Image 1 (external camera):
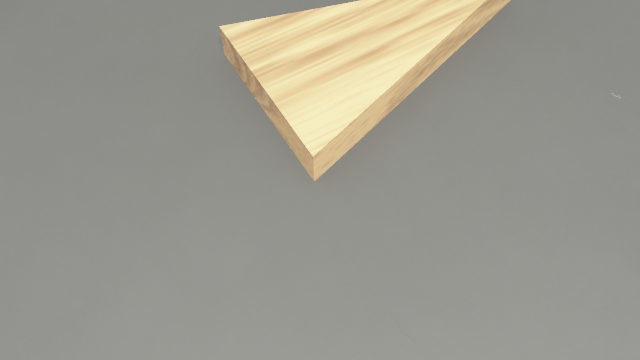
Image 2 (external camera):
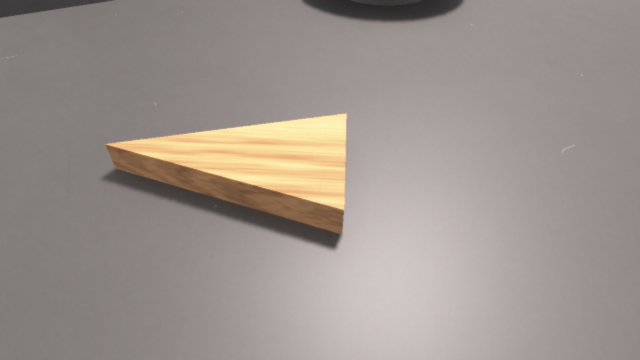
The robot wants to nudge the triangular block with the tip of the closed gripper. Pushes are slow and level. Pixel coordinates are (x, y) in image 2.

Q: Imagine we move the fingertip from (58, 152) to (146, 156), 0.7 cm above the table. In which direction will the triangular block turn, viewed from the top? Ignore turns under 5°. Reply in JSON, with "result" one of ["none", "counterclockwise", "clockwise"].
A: {"result": "none"}
